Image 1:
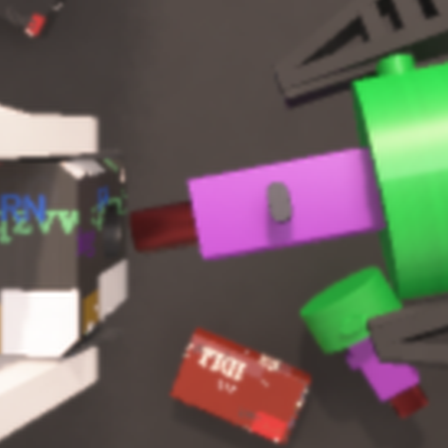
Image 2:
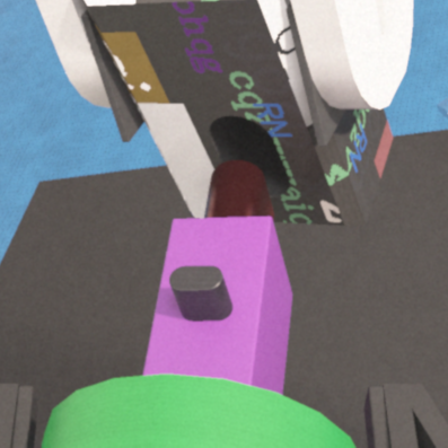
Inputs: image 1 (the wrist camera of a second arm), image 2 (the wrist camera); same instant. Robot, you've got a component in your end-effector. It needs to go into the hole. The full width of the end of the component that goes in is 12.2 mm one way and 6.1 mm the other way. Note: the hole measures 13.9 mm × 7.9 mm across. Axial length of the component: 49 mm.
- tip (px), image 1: (136,233)
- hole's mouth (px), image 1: (111,230)
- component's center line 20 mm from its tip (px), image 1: (276,208)
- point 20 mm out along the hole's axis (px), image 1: (254,233)
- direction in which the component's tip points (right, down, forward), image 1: [-0.96, 0.19, 0.18]
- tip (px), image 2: (243,193)
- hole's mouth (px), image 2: (249,157)
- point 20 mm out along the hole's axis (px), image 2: (192,299)
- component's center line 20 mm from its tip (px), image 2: (222,341)
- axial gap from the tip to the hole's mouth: 3 mm
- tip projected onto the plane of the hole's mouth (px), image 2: (251,173)
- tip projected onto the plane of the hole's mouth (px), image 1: (115,233)
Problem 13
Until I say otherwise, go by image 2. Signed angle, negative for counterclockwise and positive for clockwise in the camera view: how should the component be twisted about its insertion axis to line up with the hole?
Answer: -7°
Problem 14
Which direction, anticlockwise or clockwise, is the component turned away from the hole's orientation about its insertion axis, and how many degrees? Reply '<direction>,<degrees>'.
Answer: clockwise,7
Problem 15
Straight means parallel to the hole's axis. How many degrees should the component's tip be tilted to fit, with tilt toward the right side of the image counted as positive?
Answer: 10°
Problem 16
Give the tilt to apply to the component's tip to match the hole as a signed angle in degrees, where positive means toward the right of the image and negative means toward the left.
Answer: +10°
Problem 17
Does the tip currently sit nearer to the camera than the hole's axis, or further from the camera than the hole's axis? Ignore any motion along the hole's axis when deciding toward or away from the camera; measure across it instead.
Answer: further
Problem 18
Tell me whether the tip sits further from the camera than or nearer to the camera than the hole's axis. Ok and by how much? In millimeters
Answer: 3 mm further
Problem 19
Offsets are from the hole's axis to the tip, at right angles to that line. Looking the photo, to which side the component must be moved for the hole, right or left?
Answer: Left
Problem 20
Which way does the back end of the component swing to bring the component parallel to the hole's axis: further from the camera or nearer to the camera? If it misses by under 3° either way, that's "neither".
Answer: further
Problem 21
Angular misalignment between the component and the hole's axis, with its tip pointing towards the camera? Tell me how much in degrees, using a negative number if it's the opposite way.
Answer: -5
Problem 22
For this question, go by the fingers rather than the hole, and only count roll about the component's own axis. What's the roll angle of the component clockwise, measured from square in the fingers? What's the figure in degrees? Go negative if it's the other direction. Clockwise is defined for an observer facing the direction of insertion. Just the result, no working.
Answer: -12
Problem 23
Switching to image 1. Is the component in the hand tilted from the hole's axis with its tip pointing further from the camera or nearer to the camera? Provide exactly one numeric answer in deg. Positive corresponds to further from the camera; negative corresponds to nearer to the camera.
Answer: 0
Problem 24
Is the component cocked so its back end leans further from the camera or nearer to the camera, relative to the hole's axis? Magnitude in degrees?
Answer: 0°
